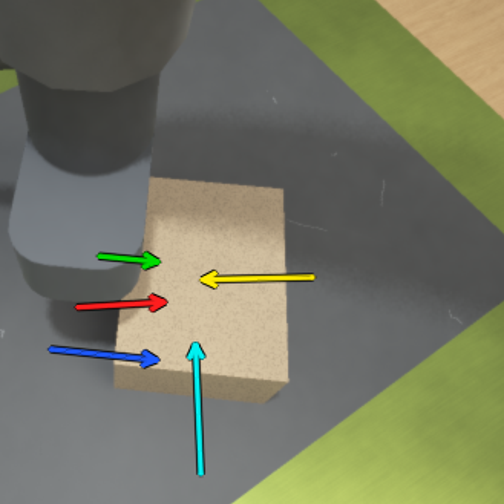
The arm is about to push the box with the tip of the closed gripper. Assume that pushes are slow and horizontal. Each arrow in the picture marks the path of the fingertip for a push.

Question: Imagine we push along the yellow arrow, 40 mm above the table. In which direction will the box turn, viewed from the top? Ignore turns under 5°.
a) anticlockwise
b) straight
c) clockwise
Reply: b
